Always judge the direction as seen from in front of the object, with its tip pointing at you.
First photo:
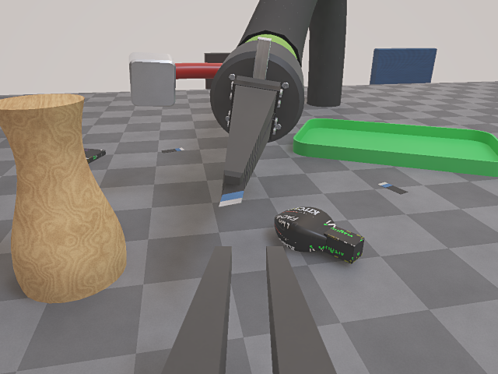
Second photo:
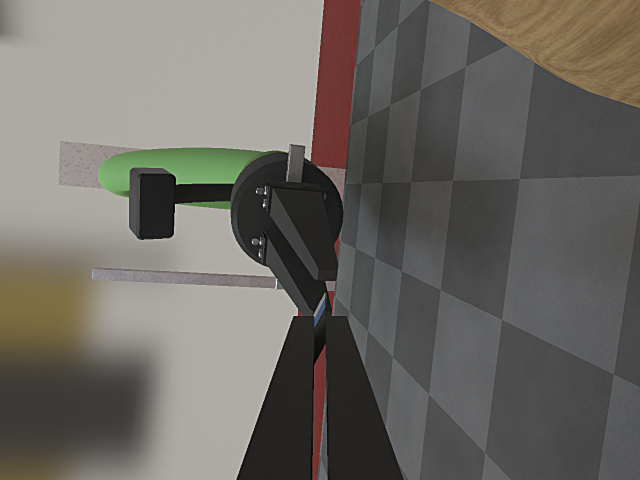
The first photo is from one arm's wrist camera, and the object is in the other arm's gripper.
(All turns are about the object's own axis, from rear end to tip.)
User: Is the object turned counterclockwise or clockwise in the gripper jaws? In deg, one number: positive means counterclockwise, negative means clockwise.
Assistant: 24
